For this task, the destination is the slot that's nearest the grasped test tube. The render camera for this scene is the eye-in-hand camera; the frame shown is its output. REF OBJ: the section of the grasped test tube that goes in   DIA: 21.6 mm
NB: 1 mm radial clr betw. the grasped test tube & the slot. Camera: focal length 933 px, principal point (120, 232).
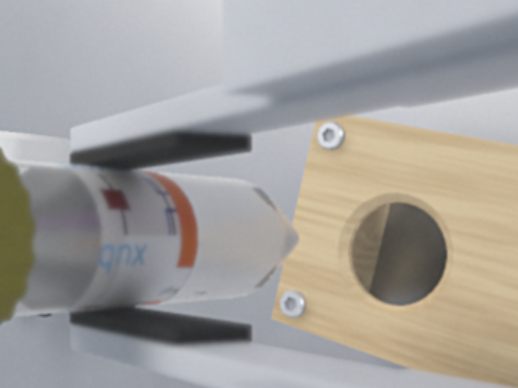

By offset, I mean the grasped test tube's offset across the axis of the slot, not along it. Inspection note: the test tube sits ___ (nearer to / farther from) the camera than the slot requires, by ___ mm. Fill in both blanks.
Farther from, 4.5 mm

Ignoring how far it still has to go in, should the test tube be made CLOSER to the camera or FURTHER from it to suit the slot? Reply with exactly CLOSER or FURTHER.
CLOSER

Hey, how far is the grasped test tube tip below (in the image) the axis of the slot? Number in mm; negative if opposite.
-3.2

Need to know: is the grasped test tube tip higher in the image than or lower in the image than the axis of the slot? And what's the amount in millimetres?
higher, 3.2 mm

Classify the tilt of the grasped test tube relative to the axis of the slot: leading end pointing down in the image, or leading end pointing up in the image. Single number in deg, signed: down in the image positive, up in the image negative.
-1
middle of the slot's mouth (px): (392, 254)
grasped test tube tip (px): (287, 238)
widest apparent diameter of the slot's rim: 105 px
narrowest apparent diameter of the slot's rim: 98 px
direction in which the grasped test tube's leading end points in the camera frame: [0.66, 0.00, 0.75]
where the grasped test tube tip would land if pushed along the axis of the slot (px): (374, 239)
